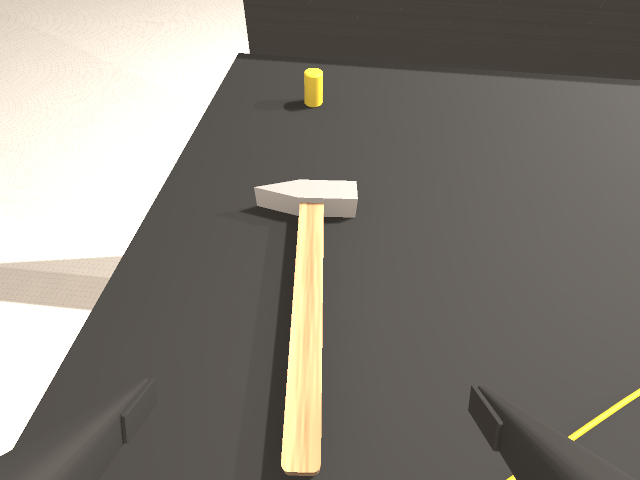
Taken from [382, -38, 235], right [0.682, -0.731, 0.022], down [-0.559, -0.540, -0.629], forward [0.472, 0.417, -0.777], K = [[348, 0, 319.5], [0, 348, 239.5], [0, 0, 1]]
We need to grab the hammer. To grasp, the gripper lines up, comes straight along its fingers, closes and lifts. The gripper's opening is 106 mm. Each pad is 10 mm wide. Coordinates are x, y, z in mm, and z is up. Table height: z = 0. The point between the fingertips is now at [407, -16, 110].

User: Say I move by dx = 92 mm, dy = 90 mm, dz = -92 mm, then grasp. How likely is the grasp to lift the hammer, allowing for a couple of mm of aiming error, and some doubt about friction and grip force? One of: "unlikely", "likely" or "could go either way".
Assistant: could go either way
